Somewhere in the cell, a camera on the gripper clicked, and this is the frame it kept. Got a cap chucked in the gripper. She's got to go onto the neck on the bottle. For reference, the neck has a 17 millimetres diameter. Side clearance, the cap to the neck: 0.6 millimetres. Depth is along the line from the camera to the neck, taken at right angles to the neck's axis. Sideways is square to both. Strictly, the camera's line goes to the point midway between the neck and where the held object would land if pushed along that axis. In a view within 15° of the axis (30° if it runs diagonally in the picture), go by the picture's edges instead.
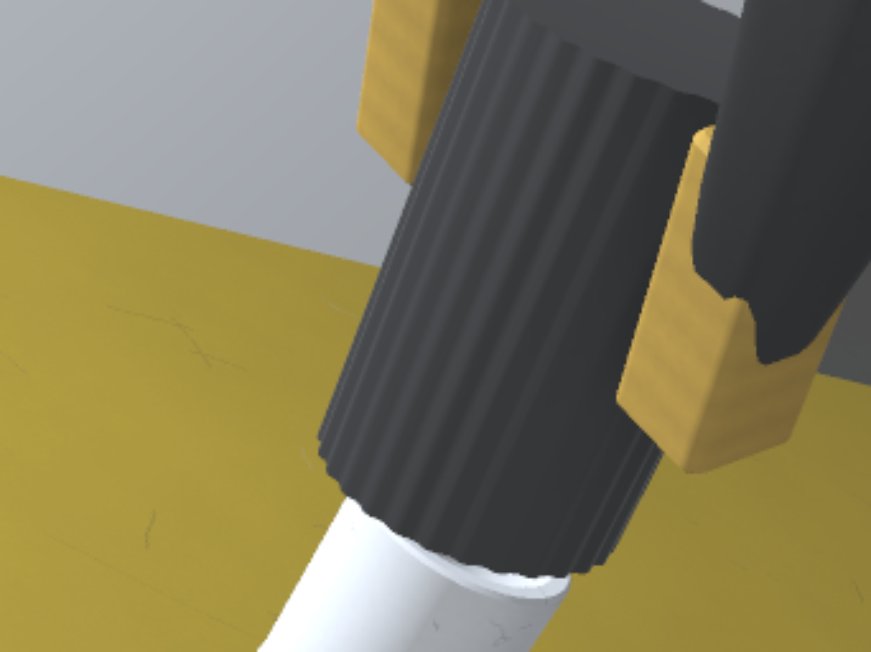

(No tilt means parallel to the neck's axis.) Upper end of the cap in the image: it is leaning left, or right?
left
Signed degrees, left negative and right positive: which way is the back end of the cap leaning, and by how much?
-7°
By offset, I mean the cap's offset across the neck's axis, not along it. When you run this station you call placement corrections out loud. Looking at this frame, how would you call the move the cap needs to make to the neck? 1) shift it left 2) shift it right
2
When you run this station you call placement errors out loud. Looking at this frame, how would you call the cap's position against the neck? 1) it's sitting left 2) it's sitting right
1
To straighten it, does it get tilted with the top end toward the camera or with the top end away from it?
Top away
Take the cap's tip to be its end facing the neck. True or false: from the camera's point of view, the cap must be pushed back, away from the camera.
True
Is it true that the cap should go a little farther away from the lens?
Yes
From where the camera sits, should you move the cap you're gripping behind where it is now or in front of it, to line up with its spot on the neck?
Behind
